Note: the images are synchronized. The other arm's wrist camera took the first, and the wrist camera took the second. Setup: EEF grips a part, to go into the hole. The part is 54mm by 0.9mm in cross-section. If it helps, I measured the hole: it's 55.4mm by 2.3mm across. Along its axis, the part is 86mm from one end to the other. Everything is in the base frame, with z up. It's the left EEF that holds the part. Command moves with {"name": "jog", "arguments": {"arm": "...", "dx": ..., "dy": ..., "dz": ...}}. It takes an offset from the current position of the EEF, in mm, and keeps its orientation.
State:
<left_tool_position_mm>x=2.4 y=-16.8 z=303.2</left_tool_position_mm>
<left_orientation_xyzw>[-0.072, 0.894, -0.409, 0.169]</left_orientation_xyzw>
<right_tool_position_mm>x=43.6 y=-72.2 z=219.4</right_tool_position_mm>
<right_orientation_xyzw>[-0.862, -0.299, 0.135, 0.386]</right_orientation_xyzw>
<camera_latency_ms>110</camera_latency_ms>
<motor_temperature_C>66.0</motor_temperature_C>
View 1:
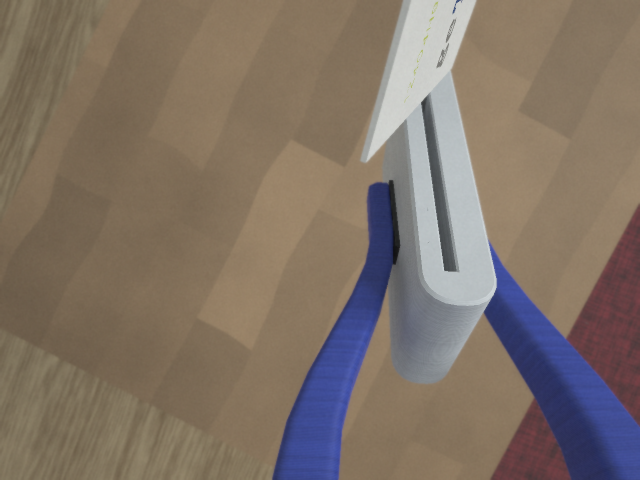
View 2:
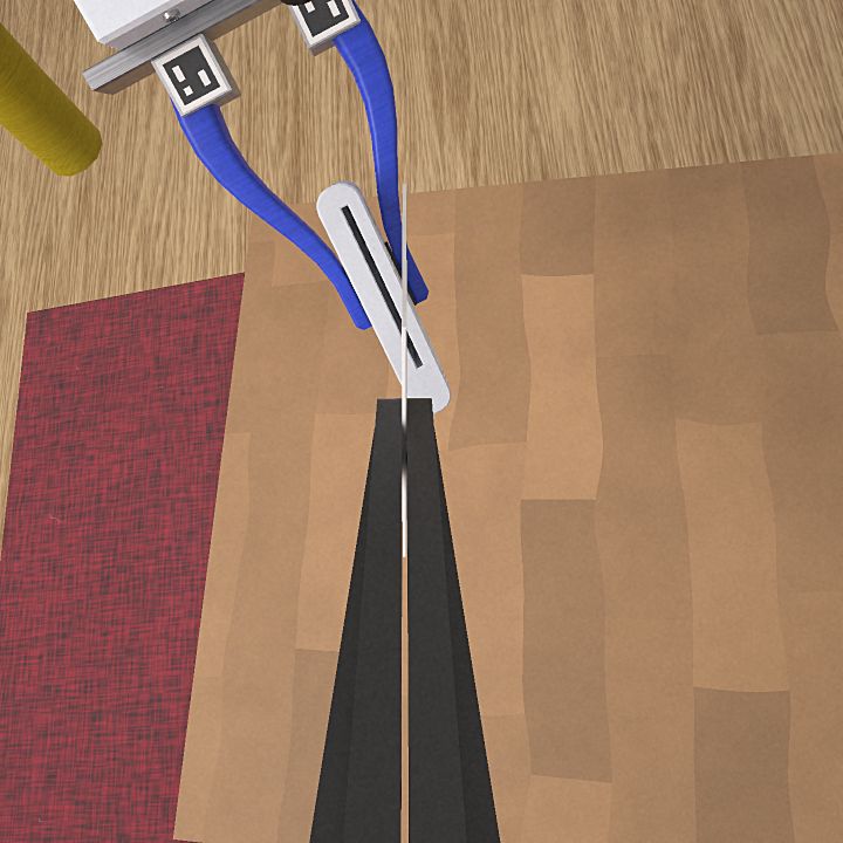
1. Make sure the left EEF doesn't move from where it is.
{"name": "jog", "arguments": {"arm": "left", "dx": 0.0, "dy": 0.0, "dz": 0.0}}
